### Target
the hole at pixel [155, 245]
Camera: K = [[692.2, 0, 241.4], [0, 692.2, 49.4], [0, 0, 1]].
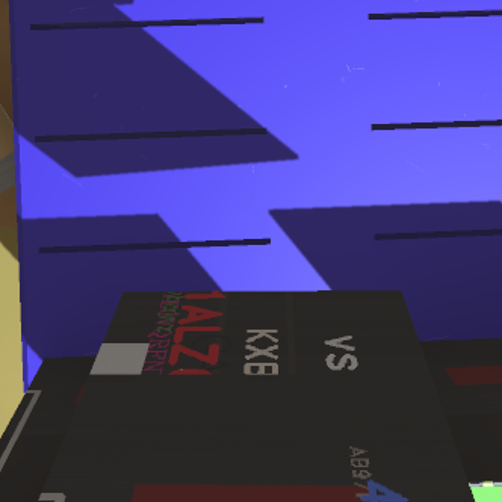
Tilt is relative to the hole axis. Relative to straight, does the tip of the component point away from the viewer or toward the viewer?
toward
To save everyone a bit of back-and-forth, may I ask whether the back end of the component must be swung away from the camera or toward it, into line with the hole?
Toward
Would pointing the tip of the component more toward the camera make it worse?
Yes
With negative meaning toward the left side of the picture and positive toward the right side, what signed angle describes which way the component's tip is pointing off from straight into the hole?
+3°
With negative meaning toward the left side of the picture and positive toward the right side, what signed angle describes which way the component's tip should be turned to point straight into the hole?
-3°
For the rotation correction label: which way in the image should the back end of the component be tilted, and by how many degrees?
Right, 3°
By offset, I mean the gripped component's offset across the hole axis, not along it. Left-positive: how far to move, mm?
23 mm
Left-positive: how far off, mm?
-23 mm
